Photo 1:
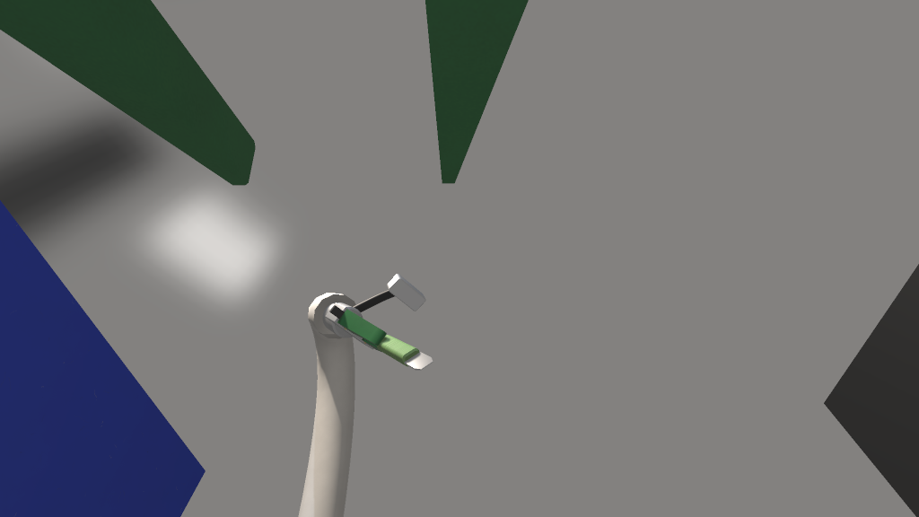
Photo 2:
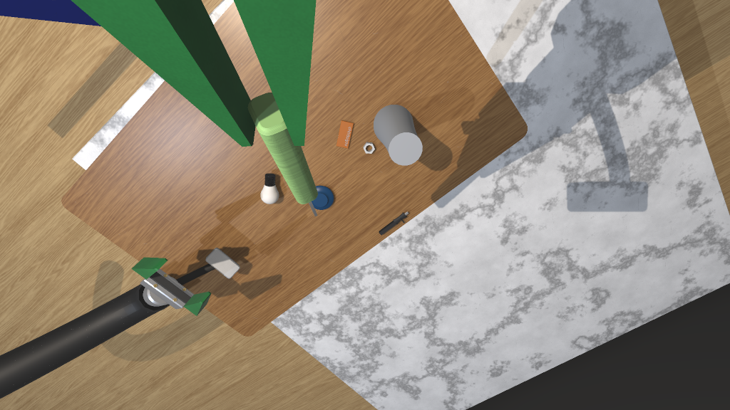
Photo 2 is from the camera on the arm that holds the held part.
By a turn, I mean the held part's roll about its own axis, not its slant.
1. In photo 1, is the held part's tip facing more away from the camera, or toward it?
Toward
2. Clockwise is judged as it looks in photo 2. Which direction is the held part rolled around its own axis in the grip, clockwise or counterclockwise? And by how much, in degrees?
Counterclockwise, 27 deg
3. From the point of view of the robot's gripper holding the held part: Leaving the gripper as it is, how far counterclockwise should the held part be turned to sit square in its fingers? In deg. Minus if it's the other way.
-27
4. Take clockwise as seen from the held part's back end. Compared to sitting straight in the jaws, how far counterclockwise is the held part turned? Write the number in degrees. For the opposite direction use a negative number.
27
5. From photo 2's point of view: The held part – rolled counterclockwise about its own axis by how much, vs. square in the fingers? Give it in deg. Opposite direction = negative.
27
